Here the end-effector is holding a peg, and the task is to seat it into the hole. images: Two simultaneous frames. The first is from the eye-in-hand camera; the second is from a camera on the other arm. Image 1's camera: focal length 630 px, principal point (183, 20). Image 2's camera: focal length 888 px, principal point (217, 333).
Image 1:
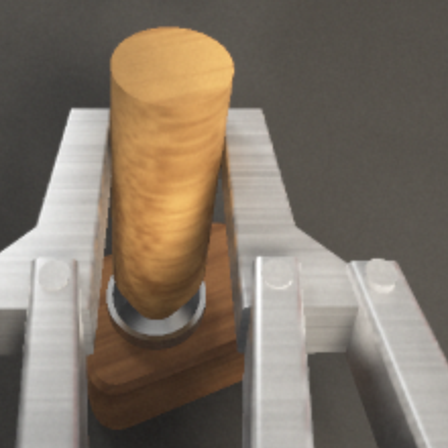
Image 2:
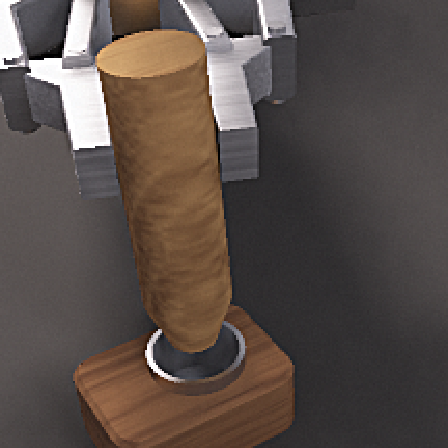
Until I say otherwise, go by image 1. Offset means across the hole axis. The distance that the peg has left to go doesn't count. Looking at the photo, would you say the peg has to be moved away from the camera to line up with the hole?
Yes

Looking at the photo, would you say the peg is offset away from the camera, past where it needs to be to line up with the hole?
No

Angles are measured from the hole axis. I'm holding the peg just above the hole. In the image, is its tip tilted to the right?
No

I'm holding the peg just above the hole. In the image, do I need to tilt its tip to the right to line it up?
Yes

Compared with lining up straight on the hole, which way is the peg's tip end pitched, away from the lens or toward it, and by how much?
Away from the lens, 2°

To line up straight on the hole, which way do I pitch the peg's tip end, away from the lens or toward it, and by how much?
Toward the lens, 2°
